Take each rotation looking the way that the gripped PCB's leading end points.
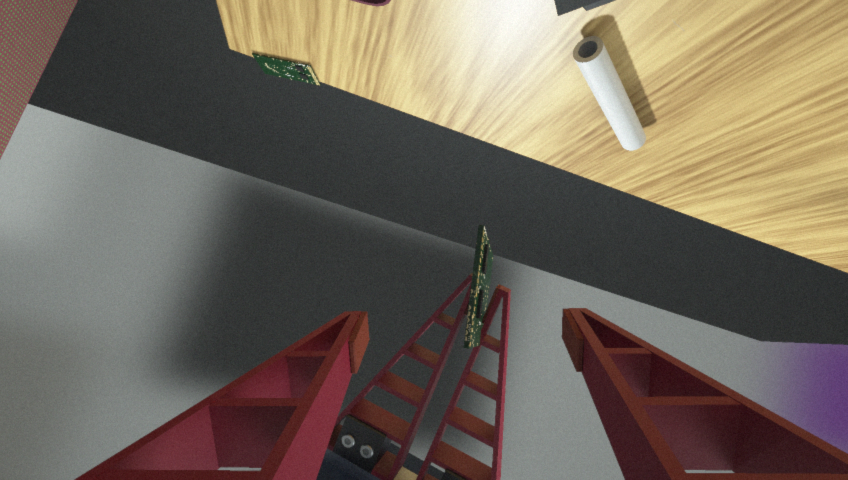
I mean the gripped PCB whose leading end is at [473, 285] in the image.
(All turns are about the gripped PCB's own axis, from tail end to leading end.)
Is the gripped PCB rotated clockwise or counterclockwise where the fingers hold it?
clockwise
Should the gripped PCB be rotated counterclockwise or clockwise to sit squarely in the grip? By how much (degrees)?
counterclockwise, 18°
